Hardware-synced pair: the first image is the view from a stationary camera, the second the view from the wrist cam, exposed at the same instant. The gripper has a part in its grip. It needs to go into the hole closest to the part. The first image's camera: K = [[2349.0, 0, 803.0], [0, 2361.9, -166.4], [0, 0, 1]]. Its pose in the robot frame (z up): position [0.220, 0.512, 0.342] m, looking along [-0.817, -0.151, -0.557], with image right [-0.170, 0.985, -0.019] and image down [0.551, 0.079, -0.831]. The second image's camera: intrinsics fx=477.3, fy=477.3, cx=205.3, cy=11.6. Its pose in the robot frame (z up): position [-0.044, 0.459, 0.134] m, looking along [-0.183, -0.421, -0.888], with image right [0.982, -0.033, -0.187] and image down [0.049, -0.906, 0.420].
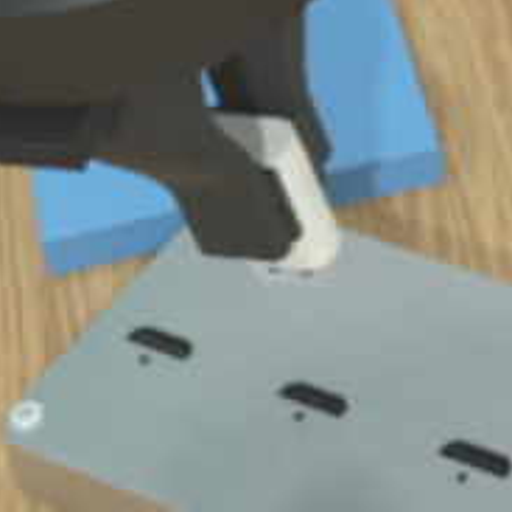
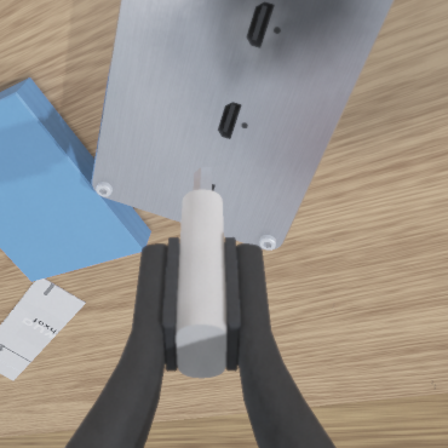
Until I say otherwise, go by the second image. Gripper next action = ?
Swing the part's rear end 11 degrees left, pivoting on its leading end. Roll it 13 degrees clockwise, as seen from its rear end. Shift the part 0.0027 m right. Then slide it straight in.
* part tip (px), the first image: [301, 275]
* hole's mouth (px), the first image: [315, 397]
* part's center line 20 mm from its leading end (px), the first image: [270, 207]
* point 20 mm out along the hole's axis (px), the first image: [300, 320]
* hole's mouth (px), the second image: [228, 120]
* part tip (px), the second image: [202, 185]
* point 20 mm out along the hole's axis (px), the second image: [218, 165]
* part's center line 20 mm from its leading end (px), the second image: [202, 258]
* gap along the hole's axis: 0.0284 m
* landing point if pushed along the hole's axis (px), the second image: [220, 118]
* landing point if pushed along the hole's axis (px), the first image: [322, 387]
